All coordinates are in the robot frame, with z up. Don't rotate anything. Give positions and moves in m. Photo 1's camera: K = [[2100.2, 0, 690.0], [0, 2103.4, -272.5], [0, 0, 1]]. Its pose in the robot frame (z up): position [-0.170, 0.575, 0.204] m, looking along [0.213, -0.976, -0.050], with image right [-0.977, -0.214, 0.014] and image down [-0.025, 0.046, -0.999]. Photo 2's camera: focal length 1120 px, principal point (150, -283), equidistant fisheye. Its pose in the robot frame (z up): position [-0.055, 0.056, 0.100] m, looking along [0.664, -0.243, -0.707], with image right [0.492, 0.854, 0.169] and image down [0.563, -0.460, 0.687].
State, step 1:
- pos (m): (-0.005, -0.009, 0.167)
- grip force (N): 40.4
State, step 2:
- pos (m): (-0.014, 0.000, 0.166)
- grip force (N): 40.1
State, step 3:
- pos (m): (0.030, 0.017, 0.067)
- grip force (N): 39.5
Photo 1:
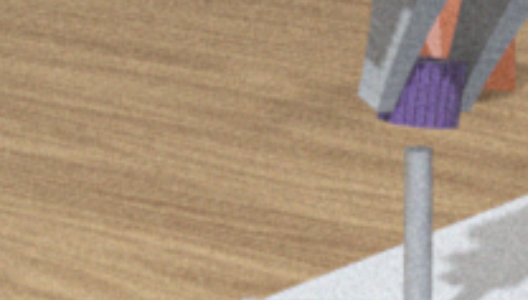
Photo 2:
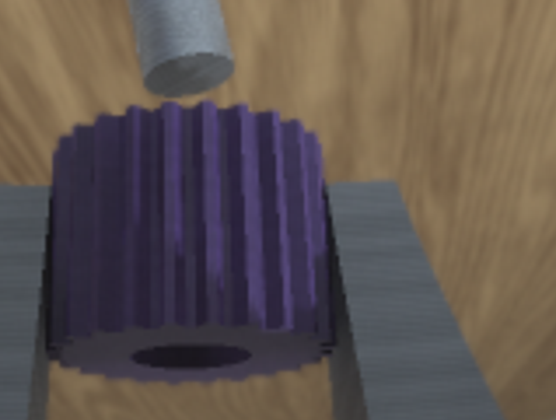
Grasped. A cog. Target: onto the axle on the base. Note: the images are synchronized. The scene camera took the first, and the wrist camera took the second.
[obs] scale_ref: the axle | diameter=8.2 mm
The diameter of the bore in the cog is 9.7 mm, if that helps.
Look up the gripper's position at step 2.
(-0.014, 0.000, 0.166)
